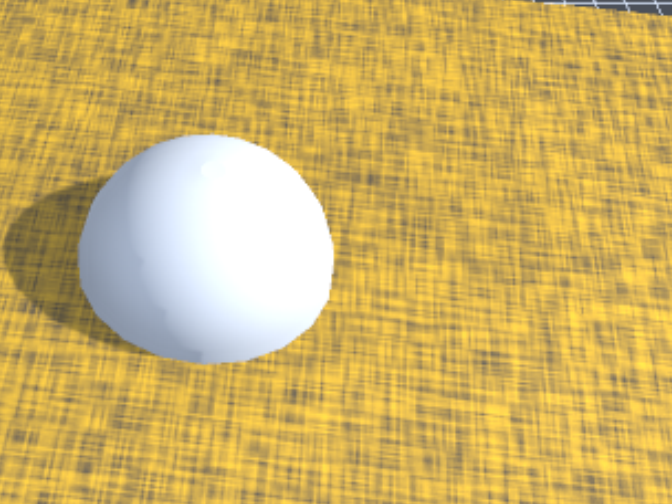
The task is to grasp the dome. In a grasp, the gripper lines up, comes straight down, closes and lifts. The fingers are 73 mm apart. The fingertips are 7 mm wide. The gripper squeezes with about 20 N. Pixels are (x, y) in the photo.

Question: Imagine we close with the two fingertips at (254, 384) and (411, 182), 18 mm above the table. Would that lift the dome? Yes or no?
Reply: No
